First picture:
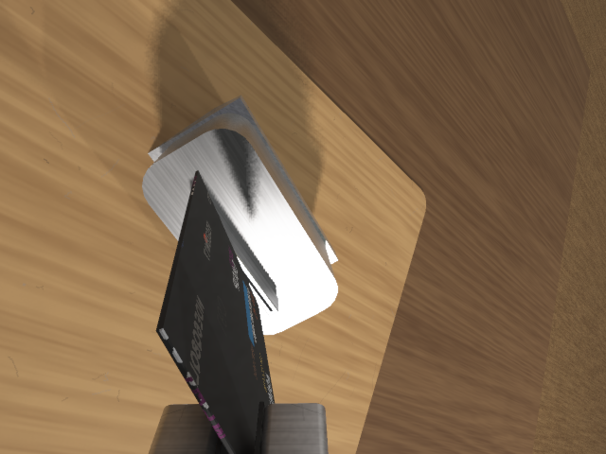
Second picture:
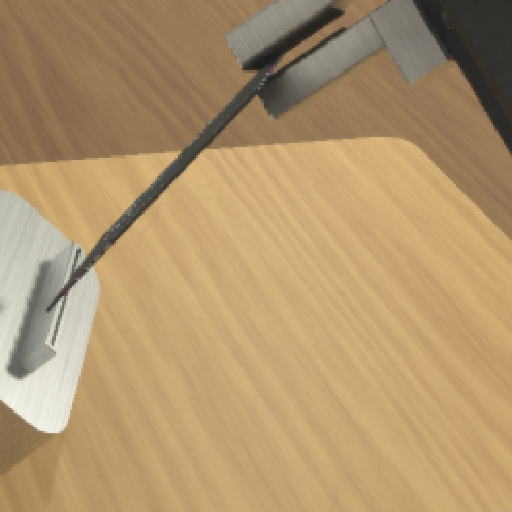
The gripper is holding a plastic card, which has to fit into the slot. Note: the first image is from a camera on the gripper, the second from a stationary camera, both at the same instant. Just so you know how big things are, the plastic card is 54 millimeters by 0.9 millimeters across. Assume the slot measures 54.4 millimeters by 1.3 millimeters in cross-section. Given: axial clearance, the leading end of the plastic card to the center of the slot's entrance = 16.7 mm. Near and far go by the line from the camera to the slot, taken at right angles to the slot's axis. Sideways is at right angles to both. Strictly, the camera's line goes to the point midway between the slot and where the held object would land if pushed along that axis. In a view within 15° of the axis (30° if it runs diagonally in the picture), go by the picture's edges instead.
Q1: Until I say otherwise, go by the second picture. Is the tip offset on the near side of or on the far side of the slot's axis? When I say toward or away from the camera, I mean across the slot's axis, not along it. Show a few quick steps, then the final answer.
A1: The second picture: tip at (77, 271), slot at (66, 294)
The first picture: tip at (229, 243), slot at (236, 264)
Let g be the gap along the axis, d the offset away from the second picture's camera, and s the offset downward in the second picture
s ≈ -3.1 mm
In the second picture it looks 6.3 mm out along the axis: 0.88 g + 0.47 d = 6.3
In the first picture it looks -6.9 mm out along the axis: 0.5 g + 0.81 d + 0.31 s = -6.9
Solving: g = 16.5 mm, d = -17.5 mm
Final answer: Near side

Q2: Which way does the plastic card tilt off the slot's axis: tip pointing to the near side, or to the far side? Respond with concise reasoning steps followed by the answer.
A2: If it were straight, the plastic card would be seen about 63° from end-on
It's seen about 60° from end-on
Its tail end leans 63 - 60 = 3° to the near side, so its tip points to the far side
Final answer: Far side

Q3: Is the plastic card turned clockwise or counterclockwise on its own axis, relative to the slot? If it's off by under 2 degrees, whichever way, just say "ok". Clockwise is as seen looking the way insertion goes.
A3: Clockwise

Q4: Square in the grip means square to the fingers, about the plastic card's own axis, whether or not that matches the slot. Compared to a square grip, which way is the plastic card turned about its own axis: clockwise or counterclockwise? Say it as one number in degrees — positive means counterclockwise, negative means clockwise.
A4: 18

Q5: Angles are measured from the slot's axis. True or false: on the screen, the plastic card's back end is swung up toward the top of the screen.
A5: True

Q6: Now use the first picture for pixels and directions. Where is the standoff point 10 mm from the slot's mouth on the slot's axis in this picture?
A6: (235, 277)

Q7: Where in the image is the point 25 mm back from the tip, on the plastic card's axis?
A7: (231, 277)

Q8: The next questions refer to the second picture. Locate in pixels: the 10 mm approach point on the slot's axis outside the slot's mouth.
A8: (89, 275)

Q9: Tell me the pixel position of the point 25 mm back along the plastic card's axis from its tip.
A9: (131, 214)

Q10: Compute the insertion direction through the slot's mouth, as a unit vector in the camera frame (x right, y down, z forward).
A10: [-0.75, 0.54, 0.37]

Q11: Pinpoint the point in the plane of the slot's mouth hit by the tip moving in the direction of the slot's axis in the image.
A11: (36, 304)

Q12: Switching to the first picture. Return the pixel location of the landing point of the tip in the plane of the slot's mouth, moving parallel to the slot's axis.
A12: (233, 223)

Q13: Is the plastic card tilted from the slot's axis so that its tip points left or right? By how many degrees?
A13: 5 degrees left

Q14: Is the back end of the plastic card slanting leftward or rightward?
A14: It slants rightward.

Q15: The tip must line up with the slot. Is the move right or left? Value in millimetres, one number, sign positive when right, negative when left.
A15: 3.8

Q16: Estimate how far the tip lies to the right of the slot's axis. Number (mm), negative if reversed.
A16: -3.8
